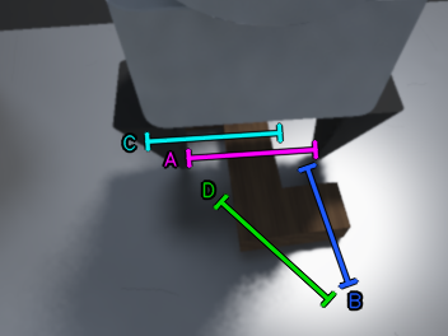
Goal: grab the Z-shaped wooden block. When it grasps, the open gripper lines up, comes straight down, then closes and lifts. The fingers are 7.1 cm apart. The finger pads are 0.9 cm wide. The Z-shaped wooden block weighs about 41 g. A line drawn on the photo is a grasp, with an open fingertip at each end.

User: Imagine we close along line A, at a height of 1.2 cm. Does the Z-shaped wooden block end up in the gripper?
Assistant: Yes
